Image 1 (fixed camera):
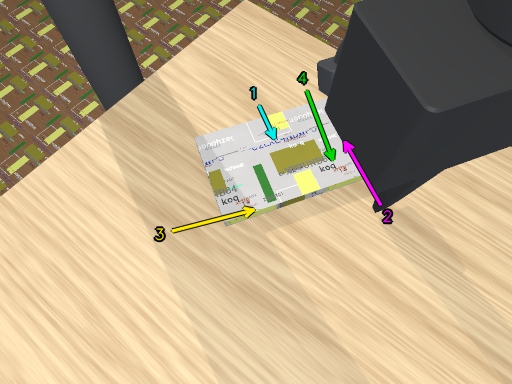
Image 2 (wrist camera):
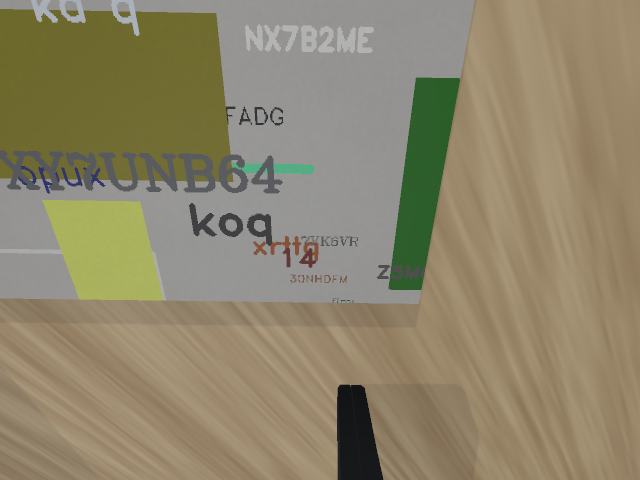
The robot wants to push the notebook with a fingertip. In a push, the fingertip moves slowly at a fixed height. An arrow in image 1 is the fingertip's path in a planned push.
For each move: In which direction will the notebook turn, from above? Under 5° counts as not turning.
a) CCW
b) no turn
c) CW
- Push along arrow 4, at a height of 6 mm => c
